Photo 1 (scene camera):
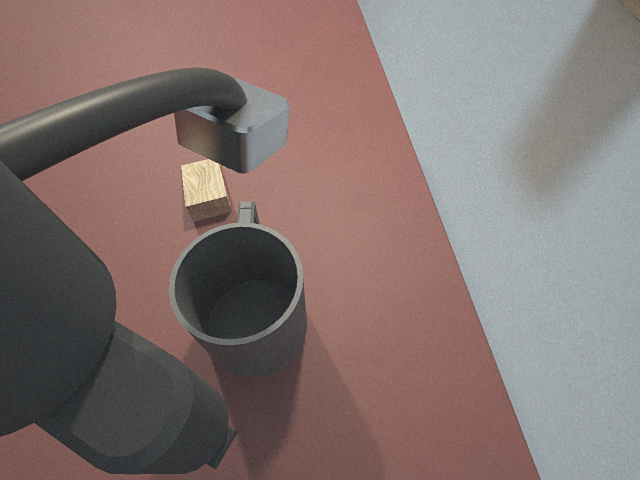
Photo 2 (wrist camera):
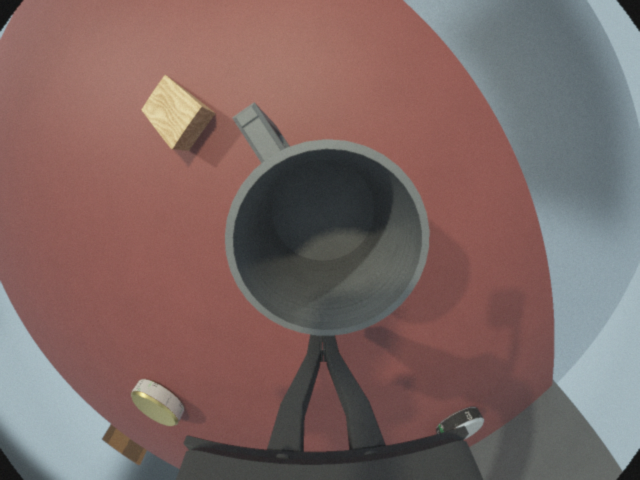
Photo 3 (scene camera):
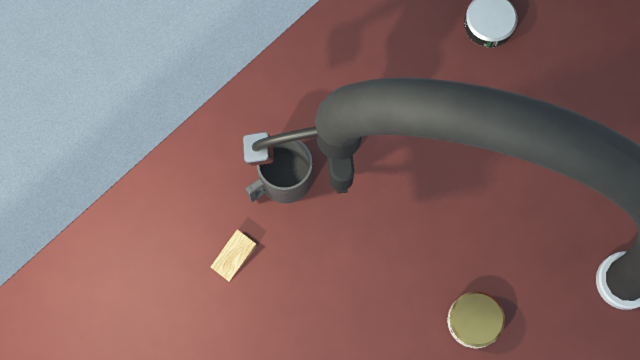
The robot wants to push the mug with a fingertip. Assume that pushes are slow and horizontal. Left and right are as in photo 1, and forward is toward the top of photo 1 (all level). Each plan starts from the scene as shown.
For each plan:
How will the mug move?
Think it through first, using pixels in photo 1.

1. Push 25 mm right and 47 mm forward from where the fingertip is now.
Center of mass: (249, 300)
Path: (173, 404) to (221, 333)
Looking along the push, its line passes 1 mm left of the center of mass.
That leaves almost no lever to turn it.
Answer: It slides along with almost no turn.

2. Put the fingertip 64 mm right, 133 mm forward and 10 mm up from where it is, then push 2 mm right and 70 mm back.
Center of mass: (249, 300)
Path: (280, 222) to (278, 306)
Looking along the push, its line passes 24 mm left of the center of mass.
Pushing on the left turns it clockwise.
Answer: It slides, and turns clockwise by about 30° (seen from above).
